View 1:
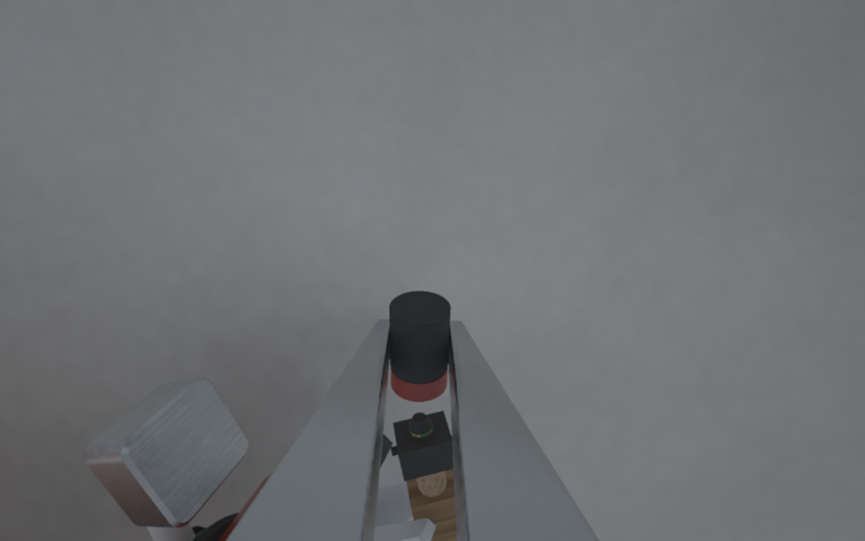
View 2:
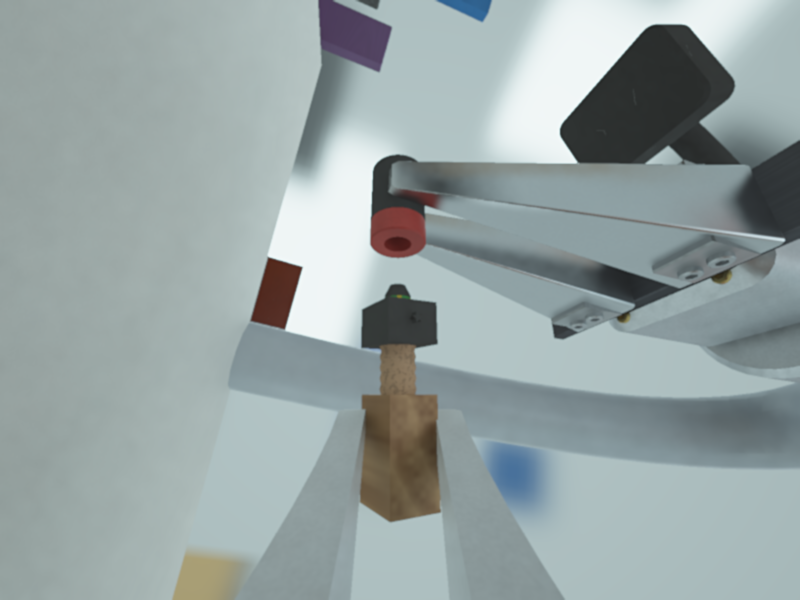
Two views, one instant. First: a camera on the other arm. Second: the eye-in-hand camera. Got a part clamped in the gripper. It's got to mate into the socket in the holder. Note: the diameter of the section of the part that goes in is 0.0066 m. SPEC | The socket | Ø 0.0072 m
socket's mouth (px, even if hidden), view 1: (418,383)
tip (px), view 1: (418,417)
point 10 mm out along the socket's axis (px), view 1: (418,411)
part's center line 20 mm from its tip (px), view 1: (429,470)
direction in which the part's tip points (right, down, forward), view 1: [-0.15, -0.90, -0.41]
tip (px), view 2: (397,285)
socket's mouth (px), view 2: (397,244)
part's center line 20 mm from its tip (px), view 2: (397,367)
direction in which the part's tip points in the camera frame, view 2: [-0.01, -0.97, 0.24]
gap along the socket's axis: 1.2 cm
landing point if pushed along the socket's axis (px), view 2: (397,244)
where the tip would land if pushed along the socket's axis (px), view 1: (419,383)
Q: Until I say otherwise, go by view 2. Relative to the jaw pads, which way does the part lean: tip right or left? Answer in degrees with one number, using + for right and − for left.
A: 0
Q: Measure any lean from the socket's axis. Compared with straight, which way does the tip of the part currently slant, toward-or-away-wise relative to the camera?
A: Toward the camera
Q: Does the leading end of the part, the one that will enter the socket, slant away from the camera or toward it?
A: toward
